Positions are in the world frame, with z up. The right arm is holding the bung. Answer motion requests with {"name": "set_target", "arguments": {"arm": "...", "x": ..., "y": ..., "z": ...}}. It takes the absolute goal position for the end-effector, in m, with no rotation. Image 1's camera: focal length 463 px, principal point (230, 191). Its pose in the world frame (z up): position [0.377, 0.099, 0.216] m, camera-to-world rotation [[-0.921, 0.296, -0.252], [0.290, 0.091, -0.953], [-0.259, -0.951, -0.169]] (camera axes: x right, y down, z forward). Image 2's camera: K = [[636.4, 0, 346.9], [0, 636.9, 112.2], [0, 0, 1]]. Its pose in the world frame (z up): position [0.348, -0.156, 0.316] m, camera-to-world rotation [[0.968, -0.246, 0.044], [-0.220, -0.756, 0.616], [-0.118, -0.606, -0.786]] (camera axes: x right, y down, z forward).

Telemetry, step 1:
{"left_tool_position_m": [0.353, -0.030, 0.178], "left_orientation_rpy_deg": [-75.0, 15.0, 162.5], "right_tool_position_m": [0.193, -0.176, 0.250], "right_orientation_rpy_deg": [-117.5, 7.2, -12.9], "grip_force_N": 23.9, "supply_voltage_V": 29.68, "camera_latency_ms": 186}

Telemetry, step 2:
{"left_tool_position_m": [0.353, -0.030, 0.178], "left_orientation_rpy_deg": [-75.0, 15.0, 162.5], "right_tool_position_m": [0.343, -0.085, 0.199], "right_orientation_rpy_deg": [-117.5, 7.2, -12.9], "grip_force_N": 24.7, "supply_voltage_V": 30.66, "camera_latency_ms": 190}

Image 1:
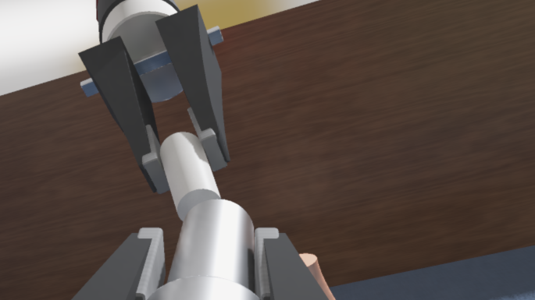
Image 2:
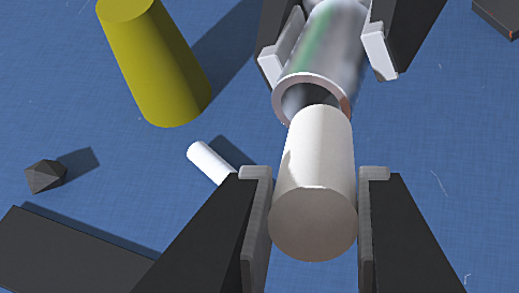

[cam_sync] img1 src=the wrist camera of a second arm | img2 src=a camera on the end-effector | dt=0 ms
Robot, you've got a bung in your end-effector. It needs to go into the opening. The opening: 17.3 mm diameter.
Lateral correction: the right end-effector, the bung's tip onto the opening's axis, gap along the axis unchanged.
{"name": "set_target", "arguments": {"arm": "right", "x": 0.337, "y": -0.083, "z": 0.196}}
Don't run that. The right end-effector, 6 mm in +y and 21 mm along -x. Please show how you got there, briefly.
Now at [0.343, -0.085, 0.199]
Move by [-0.021, 0.006, 0.000]
x: 0.343 - 0.021 = 0.322
y: -0.085 + 0.006 = -0.079
z: 0.199 + 0.000 = 0.199
Answer: {"name": "set_target", "arguments": {"arm": "right", "x": 0.322, "y": -0.079, "z": 0.199}}
